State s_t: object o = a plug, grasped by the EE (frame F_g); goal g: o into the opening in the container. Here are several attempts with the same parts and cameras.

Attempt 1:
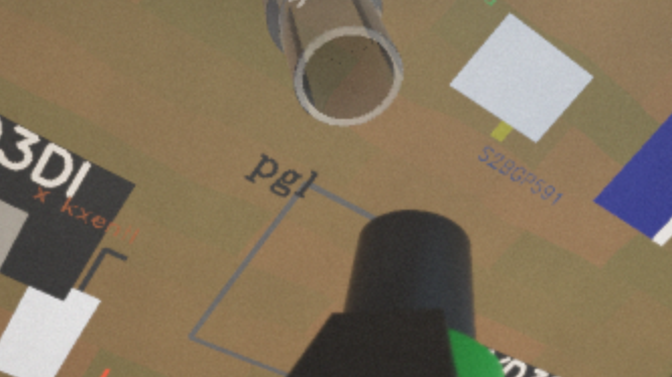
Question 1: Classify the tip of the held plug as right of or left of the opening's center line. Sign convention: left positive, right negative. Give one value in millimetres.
0
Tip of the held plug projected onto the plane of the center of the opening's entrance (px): [349, 78]
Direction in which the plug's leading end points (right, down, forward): [0.00, -0.72, 0.69]

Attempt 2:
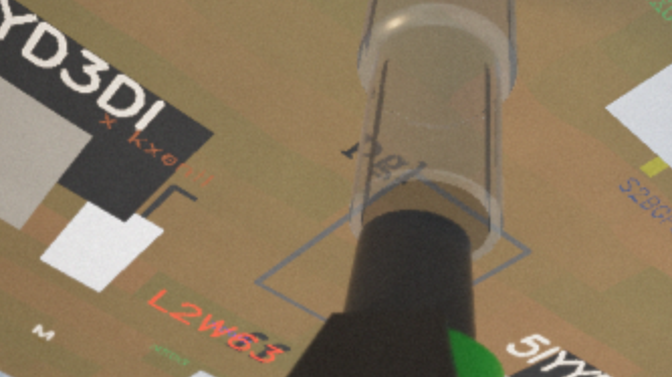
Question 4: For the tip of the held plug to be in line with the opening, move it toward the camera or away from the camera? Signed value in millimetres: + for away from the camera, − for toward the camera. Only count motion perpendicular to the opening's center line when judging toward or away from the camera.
-4
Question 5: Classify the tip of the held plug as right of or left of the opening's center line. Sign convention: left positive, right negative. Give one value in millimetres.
+2
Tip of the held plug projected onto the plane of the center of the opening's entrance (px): [415, 236]
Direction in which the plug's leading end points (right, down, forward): [0.00, -0.72, 0.69]

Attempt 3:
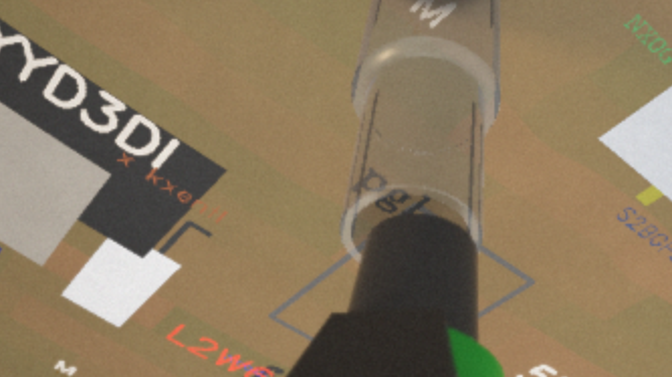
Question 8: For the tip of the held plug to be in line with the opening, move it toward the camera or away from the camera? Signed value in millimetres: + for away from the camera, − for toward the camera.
+6
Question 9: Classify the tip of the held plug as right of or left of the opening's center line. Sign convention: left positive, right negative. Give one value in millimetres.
-2
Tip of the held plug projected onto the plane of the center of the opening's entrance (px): [424, 217]
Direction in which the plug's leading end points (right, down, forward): [0.04, -0.69, 0.72]

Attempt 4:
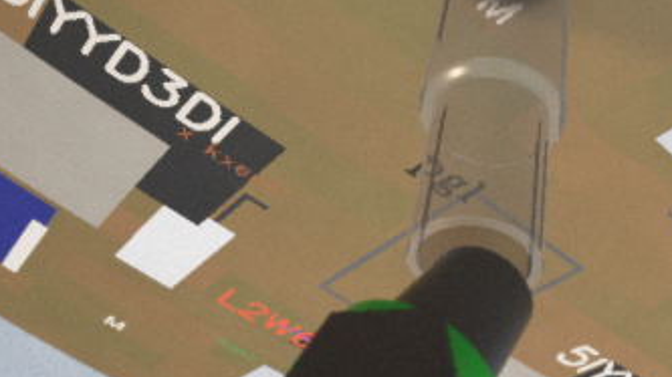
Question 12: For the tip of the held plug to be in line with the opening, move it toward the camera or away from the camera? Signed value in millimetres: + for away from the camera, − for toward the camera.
+6
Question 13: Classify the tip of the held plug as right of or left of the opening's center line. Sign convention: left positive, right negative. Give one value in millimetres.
-2
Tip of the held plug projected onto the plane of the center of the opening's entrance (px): [487, 245]
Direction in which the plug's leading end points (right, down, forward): [0.42, -0.43, 0.80]

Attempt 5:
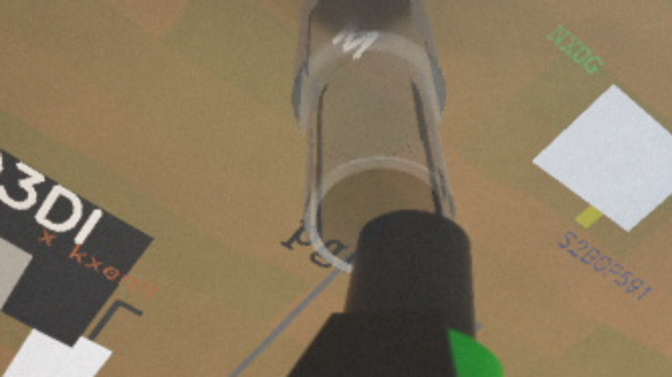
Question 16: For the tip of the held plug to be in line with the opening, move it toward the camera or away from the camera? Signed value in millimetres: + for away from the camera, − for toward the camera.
-3
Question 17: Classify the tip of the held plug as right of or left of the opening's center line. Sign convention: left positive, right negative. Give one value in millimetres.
-6
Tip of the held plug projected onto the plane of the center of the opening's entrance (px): [412, 230]
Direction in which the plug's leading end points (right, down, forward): [0.00, -0.72, 0.69]

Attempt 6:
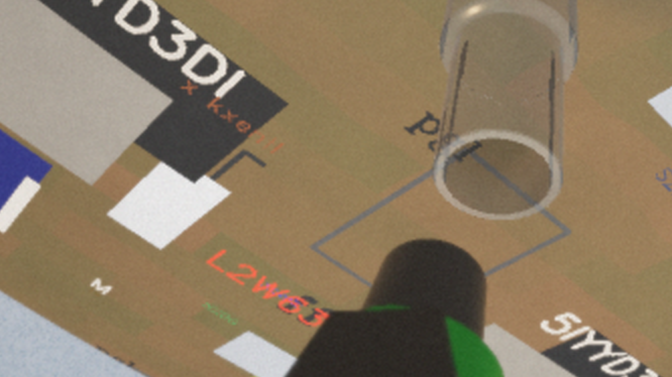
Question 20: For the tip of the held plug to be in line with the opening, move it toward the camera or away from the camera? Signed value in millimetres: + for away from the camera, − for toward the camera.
+1
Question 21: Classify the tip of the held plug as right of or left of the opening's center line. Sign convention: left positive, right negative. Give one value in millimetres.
+10
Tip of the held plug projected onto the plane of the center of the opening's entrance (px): [448, 169]
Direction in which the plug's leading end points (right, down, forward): [0.09, -0.49, 0.87]

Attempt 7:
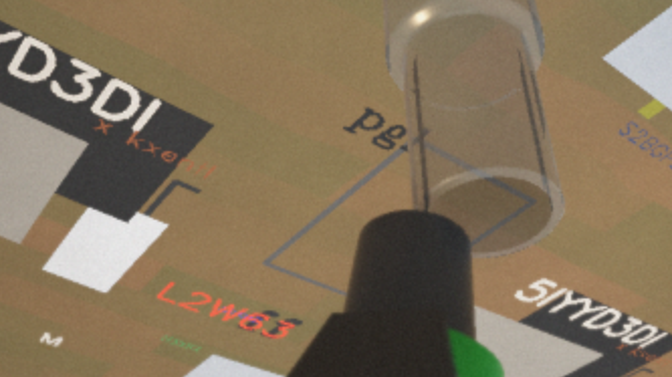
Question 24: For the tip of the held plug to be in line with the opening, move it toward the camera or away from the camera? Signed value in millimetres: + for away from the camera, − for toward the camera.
0
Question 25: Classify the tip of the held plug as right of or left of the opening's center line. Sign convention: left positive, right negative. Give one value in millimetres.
+14
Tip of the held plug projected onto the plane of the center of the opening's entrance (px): [412, 227]
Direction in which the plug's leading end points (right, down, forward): [0.00, -0.72, 0.69]

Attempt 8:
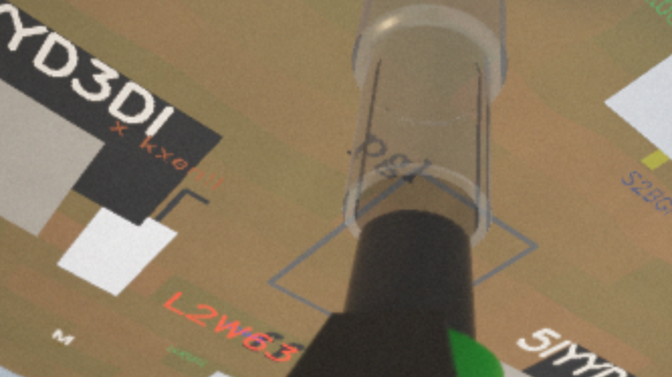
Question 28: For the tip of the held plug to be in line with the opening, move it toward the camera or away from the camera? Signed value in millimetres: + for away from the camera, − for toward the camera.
0
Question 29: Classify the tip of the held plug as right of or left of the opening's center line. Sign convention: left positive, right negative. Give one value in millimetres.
0
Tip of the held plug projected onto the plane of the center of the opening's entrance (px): [416, 217]
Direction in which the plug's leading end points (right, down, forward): [0.00, -0.72, 0.69]
